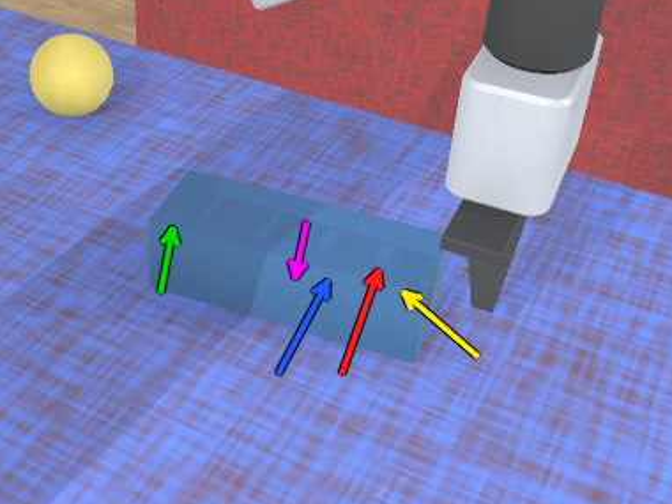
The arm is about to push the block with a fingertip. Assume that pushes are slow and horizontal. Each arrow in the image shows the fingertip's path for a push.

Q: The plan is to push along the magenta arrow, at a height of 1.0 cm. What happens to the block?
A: It slides along with almost no turn.

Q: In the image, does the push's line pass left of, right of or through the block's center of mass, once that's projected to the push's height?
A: Through it

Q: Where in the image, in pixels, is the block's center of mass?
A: [296, 261]

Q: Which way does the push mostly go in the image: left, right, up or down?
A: down

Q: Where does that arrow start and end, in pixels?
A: From [306, 223] to [295, 277]
